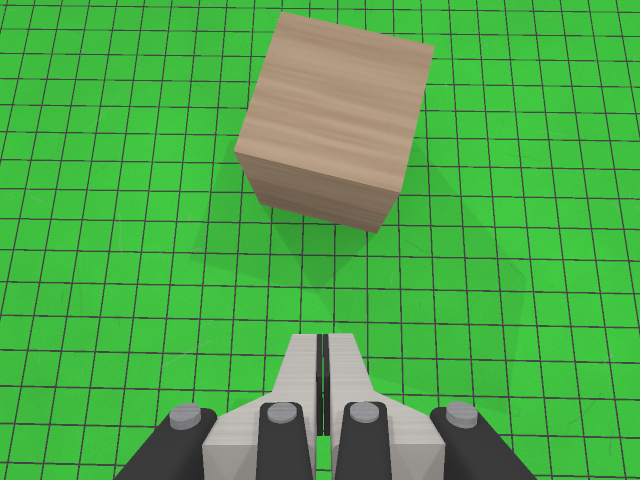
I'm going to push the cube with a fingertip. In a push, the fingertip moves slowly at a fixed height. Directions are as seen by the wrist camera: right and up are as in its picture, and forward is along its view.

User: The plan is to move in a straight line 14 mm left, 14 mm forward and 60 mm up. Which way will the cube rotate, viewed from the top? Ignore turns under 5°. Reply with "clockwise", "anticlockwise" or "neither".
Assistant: clockwise

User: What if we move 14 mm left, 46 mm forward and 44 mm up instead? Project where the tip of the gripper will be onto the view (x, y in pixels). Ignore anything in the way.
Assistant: [284, 202]

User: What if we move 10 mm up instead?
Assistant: [324, 319]

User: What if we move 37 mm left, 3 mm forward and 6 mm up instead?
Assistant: [179, 333]

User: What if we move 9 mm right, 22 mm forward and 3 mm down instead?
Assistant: [353, 348]
